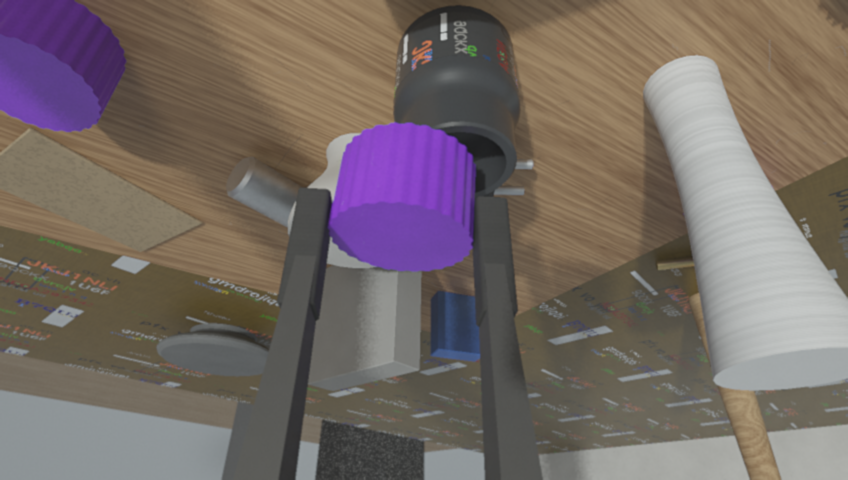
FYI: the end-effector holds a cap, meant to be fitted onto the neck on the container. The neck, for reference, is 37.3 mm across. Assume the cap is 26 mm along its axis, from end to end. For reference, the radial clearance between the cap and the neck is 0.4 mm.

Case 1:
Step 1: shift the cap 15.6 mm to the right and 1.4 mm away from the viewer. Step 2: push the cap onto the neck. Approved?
No. Swing the cap's back end 3.9° to the right and 3.7° toward the viewer, pivoting on its leading end. Then make that move, and slide it straight on.
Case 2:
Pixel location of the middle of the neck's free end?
[458, 166]
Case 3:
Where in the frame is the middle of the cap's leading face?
[408, 168]
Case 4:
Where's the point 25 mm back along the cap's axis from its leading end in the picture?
[400, 238]
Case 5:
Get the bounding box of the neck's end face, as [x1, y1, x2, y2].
[402, 125, 514, 199]
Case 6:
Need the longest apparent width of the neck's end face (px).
113 px
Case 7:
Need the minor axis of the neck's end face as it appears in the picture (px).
74 px
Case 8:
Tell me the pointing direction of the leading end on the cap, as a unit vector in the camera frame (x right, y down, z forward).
[0.08, -0.88, 0.47]
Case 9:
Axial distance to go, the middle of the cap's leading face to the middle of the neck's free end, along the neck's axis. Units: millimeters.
2.1 mm
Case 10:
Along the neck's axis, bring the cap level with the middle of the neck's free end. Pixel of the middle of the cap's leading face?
[409, 163]
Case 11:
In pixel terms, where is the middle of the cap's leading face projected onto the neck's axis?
[458, 171]
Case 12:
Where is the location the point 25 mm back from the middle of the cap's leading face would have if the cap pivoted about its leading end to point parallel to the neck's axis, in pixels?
[406, 235]
